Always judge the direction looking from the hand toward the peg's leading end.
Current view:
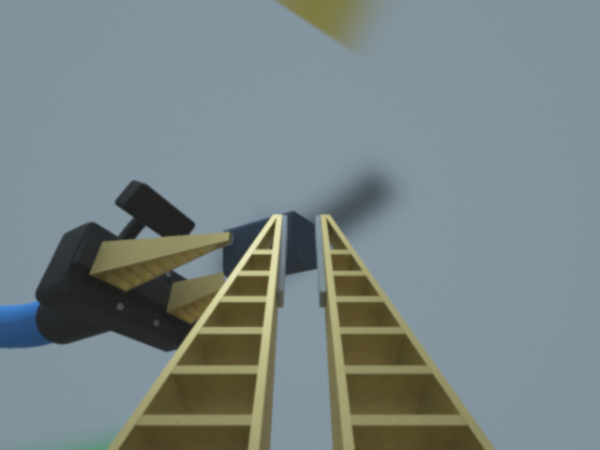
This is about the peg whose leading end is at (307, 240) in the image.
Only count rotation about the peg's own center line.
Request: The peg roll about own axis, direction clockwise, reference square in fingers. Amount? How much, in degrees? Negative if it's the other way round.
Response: 17

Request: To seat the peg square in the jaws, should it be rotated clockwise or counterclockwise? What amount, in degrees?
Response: counterclockwise, 17 degrees
